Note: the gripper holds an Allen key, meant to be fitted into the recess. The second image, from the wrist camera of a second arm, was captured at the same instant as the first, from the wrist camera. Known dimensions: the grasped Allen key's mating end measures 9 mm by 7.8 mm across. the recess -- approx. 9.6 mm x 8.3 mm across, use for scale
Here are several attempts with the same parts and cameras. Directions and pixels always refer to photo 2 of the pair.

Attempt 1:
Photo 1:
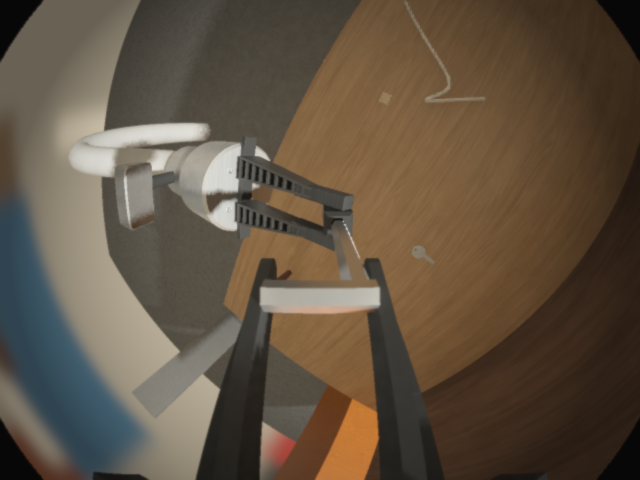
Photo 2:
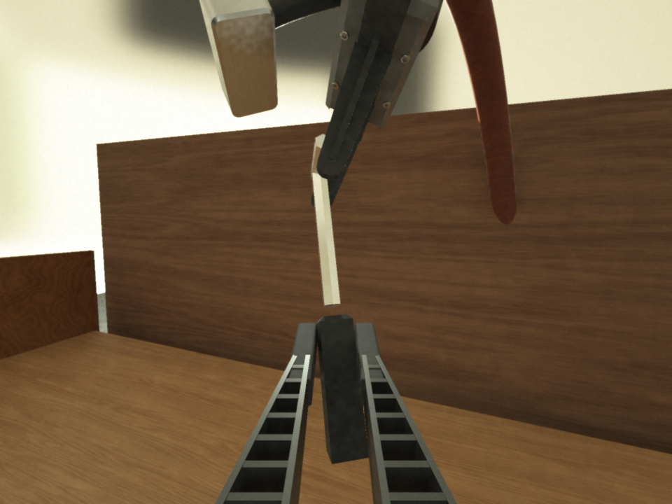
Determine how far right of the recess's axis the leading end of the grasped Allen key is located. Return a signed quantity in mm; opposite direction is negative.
0.0

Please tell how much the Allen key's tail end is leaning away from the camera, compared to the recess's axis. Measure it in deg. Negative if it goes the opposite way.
0

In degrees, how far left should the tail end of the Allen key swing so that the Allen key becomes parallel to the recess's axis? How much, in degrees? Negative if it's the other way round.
0
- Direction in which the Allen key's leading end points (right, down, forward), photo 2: [0.10, 0.96, -0.28]

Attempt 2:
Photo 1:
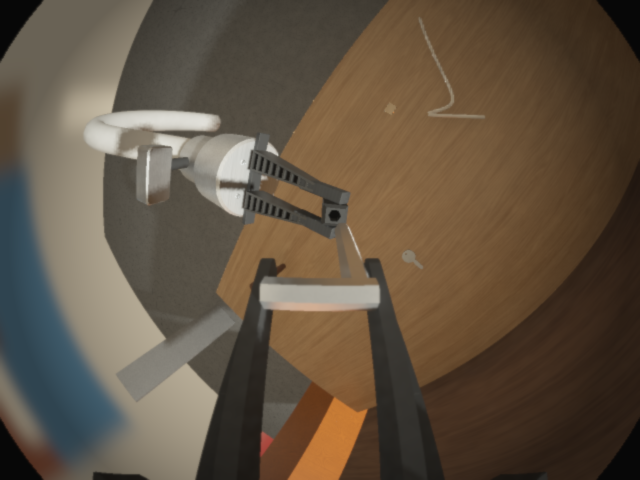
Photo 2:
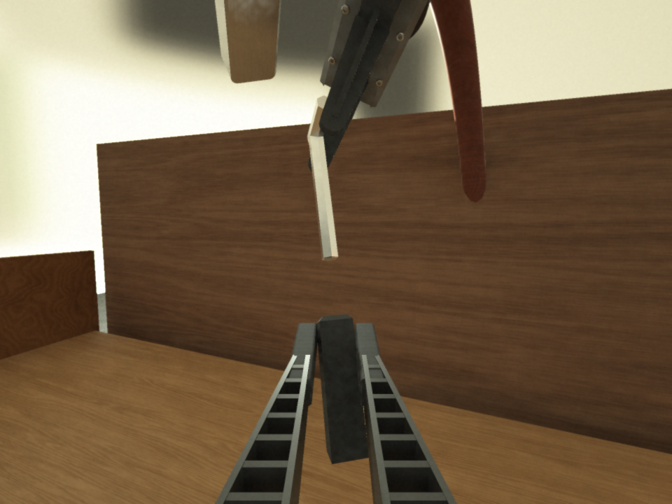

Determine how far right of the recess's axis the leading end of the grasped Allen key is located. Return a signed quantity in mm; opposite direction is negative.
1.4

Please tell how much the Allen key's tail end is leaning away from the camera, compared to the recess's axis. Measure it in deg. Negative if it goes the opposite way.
-1

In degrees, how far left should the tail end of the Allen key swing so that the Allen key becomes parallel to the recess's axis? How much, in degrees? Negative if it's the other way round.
-1
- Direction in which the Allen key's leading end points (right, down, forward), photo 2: [0.12, 0.96, -0.25]

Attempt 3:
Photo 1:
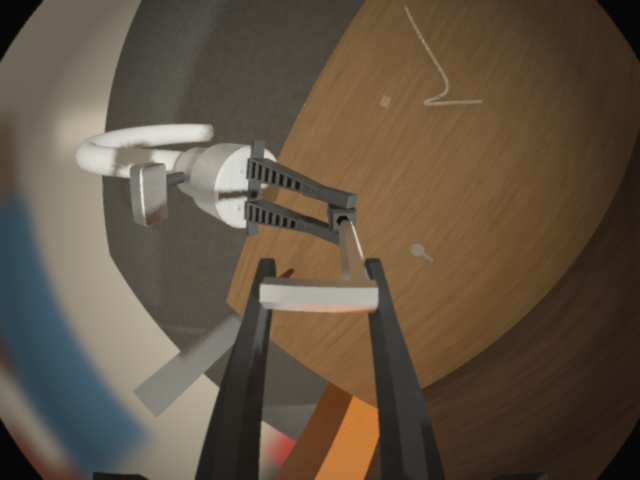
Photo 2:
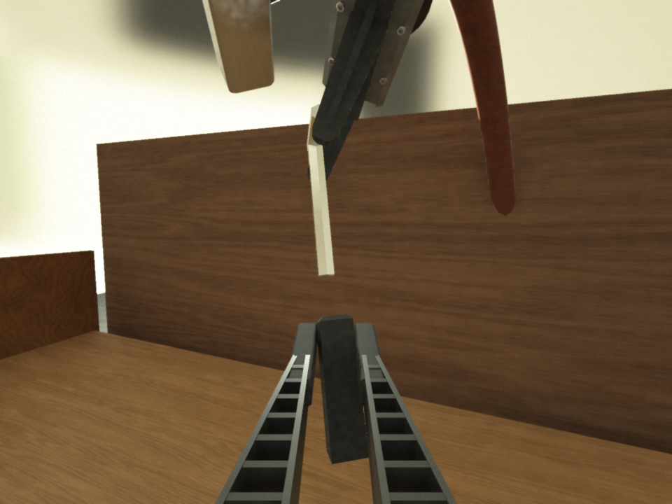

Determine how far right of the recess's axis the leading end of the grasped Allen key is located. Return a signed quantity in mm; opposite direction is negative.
-1.4

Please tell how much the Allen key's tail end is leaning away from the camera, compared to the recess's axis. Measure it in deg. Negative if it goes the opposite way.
-4

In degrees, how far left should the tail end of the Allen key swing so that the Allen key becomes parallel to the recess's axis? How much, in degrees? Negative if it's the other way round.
1
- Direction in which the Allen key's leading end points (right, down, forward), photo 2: [0.09, 0.97, -0.22]

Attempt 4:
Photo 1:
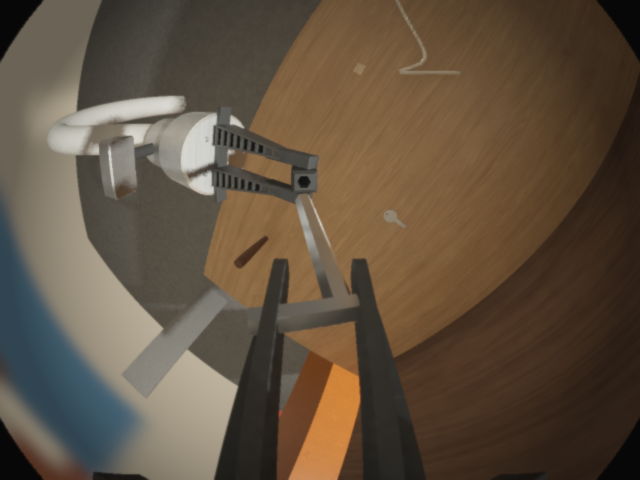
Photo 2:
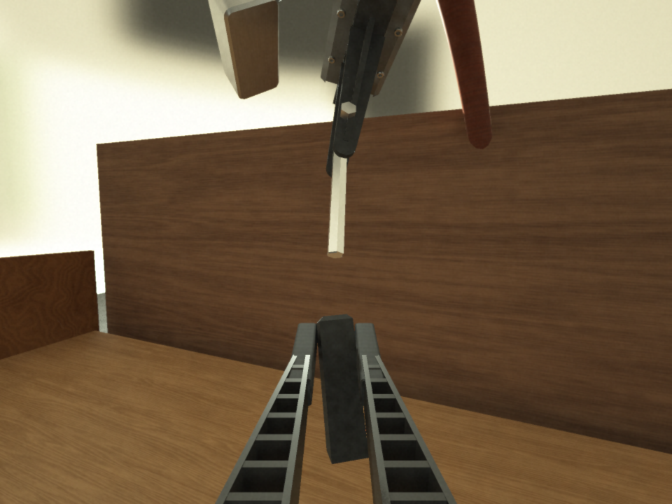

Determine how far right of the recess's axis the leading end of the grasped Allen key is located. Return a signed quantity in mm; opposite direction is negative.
4.3

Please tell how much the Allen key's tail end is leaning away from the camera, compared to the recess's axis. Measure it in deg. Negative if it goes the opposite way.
8

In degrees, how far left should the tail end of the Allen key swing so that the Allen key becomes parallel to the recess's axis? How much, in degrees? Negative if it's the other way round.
8
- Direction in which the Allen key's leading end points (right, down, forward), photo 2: [-0.04, 0.91, -0.41]

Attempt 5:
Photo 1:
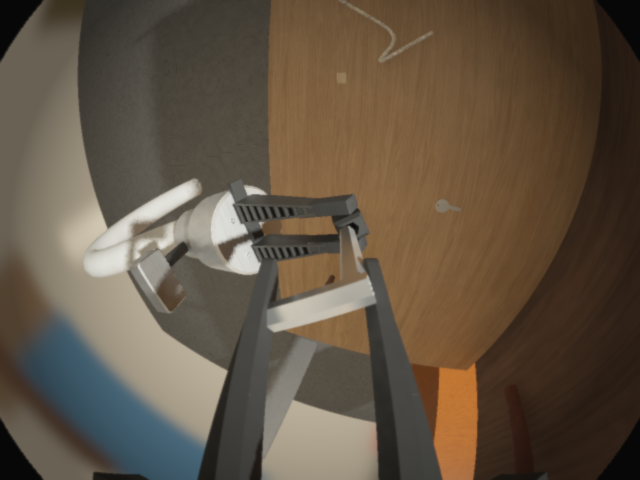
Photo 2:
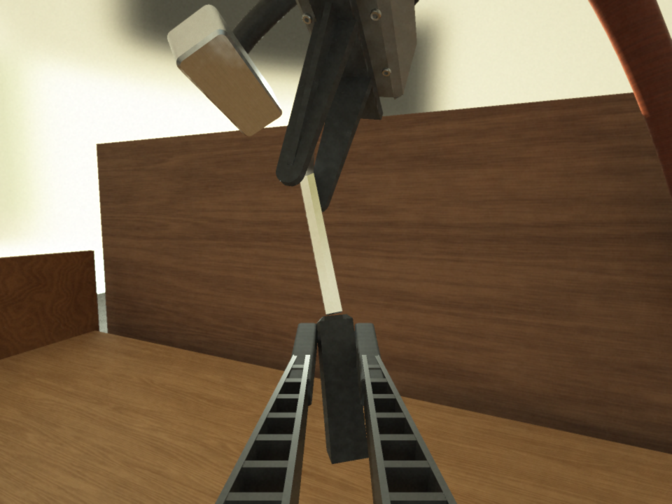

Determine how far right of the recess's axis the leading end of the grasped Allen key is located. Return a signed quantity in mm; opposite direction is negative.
0.6

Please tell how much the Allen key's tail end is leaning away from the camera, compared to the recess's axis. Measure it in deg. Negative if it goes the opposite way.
-4

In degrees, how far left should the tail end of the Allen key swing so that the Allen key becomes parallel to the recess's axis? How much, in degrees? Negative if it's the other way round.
-6
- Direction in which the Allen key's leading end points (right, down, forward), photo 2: [0.20, 0.96, -0.21]
